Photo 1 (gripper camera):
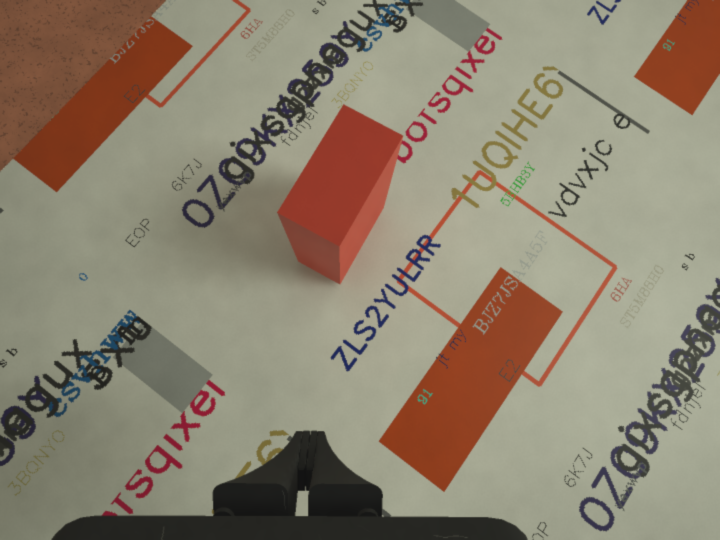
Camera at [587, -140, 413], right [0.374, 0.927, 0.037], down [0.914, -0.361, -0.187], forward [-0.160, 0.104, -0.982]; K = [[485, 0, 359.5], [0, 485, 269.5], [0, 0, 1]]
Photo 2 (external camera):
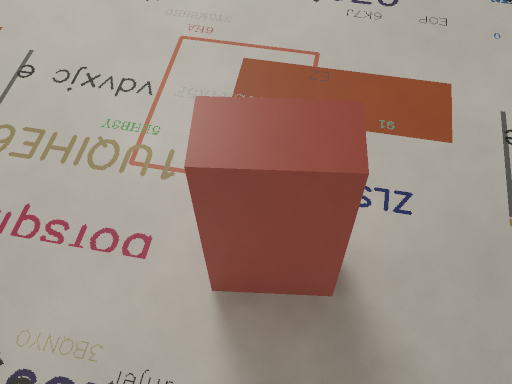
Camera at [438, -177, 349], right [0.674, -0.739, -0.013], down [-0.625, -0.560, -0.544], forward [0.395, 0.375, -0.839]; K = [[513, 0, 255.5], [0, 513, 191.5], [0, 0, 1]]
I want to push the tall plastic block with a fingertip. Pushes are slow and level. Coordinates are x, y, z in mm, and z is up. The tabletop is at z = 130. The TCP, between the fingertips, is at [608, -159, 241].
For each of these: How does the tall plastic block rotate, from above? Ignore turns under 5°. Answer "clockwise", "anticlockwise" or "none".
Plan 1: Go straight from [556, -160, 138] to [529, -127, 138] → none
